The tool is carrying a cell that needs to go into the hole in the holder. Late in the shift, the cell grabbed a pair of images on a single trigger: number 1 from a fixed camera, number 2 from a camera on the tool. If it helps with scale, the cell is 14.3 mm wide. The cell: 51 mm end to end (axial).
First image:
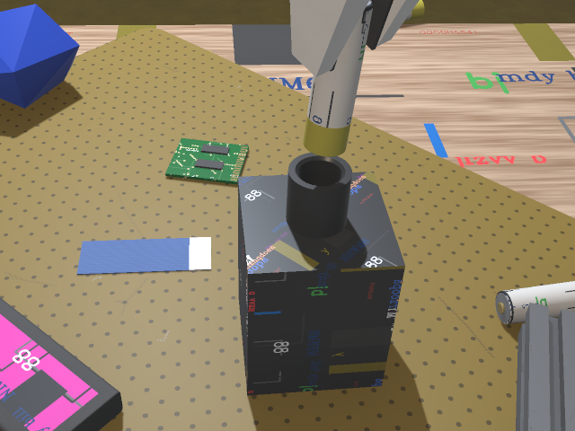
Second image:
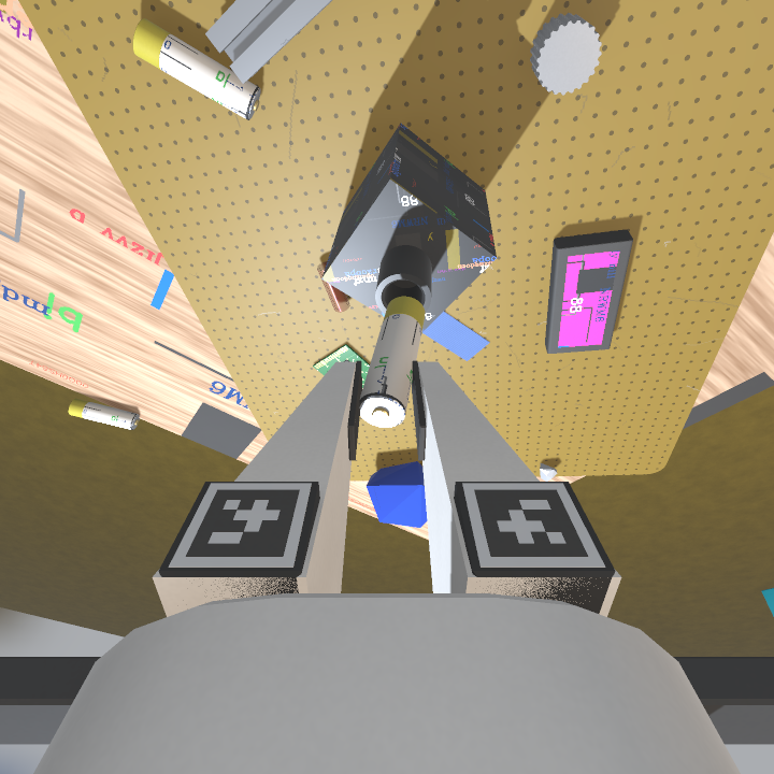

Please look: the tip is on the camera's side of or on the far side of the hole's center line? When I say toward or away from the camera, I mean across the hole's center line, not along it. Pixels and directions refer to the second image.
camera's side

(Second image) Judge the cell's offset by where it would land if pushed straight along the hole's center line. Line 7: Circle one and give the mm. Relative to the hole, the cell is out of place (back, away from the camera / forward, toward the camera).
Forward, toward the camera, 3 mm

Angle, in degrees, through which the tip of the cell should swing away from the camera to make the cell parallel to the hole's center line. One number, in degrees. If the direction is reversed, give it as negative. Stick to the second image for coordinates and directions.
0

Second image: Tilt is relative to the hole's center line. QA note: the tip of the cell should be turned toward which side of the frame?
Left

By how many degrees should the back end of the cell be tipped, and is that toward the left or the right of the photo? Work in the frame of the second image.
6°, toward the right.

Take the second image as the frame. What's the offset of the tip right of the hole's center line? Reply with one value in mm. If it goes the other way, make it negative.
2

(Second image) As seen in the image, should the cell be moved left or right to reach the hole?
Left
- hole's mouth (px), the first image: (320, 170)
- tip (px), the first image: (324, 146)
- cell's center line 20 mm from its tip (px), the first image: (333, 91)
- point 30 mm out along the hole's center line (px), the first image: (326, 94)
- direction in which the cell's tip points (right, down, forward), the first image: [-0.12, 0.80, 0.59]
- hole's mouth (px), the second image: (403, 298)
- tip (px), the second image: (406, 312)
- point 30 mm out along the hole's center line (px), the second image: (398, 348)
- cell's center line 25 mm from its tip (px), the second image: (394, 356)
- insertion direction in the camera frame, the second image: [0.08, -0.72, 0.69]
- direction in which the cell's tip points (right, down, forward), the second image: [0.18, -0.70, 0.69]
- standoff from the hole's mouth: 12 mm
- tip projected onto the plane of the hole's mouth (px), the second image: (407, 292)
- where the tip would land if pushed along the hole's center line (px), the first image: (321, 176)

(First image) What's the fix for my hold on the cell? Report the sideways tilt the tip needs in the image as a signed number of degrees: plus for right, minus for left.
4°

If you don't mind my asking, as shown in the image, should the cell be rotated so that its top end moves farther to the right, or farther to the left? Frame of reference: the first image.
Its top end should move 4° farther to the left.

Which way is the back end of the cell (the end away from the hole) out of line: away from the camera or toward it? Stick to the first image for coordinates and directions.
Away from the camera

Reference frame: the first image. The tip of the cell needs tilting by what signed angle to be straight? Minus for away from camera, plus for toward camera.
-4°

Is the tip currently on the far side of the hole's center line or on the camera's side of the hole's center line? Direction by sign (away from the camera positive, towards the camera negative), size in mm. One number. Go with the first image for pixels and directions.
-3

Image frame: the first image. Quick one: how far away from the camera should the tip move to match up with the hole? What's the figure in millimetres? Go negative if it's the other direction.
3

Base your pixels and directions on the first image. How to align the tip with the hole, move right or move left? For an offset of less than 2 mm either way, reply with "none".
none

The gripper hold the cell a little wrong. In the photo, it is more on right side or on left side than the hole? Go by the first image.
Right side
